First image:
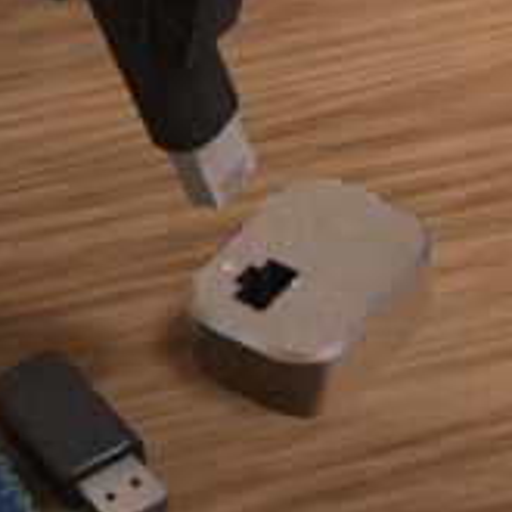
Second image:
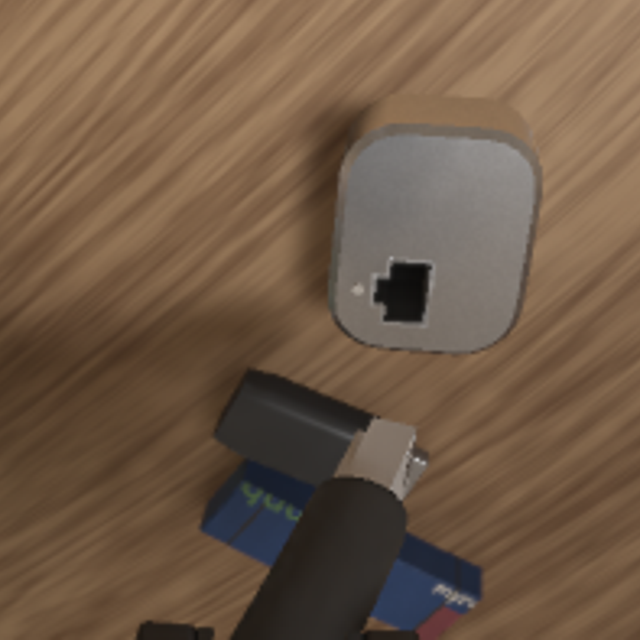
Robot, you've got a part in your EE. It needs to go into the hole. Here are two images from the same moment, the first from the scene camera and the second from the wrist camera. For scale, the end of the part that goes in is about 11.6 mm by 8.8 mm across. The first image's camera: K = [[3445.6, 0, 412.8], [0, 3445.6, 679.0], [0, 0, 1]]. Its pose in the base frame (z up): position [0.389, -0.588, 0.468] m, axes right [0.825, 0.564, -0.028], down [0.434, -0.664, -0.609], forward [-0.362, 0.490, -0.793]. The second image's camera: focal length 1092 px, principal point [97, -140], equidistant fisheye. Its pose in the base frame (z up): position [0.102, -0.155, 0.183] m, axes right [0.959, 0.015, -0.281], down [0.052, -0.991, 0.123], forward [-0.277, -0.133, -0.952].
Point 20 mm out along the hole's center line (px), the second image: [403, 355]
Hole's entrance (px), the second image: [407, 293]
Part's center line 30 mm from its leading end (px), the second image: [321, 593]
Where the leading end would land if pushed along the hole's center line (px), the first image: [236, 315]
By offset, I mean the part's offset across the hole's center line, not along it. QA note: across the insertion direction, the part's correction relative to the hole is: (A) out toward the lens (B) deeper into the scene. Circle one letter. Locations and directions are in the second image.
A
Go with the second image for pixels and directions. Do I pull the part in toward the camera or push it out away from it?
Pull it in toward the camera, 8.9 mm.
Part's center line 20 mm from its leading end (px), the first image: [186, 98]
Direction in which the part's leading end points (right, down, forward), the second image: [0.49, -0.22, 0.84]
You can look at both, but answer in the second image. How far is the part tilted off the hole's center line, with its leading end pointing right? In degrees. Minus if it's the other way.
14
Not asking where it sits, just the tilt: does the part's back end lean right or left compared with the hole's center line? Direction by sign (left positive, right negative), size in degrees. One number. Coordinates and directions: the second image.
14
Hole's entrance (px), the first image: [266, 285]
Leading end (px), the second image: [391, 449]
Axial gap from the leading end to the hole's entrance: 3.27 cm
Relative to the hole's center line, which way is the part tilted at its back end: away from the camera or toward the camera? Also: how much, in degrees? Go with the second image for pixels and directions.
Away, 5 degrees
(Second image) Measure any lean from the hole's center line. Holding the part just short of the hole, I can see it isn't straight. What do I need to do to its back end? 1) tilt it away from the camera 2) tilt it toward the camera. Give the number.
2
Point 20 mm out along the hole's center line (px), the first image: [259, 206]
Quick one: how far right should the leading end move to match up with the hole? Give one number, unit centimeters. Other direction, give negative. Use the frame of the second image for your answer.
0.07
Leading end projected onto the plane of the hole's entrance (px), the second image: [400, 336]
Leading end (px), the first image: [223, 184]
